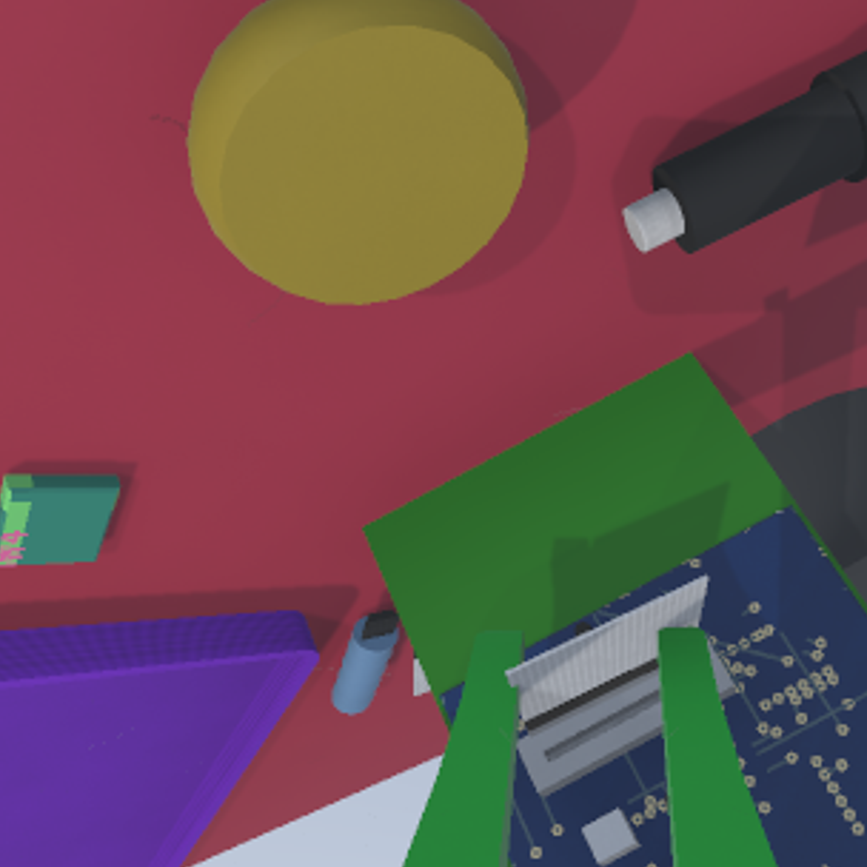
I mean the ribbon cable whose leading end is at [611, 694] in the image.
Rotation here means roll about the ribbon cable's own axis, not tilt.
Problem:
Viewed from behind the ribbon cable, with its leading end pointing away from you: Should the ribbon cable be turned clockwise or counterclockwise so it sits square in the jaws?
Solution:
Clockwise
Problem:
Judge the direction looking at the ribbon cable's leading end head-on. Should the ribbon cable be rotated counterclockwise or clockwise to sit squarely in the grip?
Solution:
Counterclockwise
